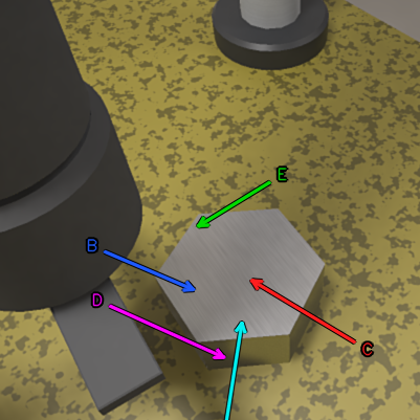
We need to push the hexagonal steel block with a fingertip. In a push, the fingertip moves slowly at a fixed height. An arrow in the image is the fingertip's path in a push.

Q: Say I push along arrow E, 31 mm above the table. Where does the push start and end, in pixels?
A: From (269, 182) to (198, 225)

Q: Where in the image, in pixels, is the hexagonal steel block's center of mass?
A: (243, 287)

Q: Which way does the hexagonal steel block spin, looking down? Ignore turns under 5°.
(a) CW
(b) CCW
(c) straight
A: b
